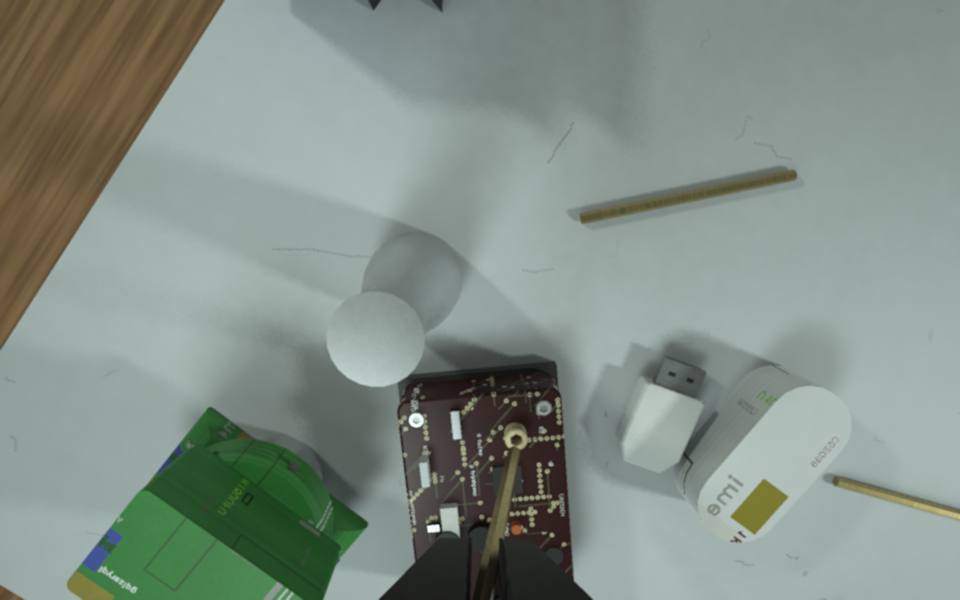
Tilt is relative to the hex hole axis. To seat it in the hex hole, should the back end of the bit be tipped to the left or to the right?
right

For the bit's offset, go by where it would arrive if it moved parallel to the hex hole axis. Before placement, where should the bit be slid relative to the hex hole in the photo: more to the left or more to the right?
It should be slid more to the right.

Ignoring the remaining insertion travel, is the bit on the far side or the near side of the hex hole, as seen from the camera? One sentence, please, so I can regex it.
It is on the near side.

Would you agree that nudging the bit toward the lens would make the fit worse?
Yes

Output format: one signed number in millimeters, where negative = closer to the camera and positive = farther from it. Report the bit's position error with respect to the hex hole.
-2.1
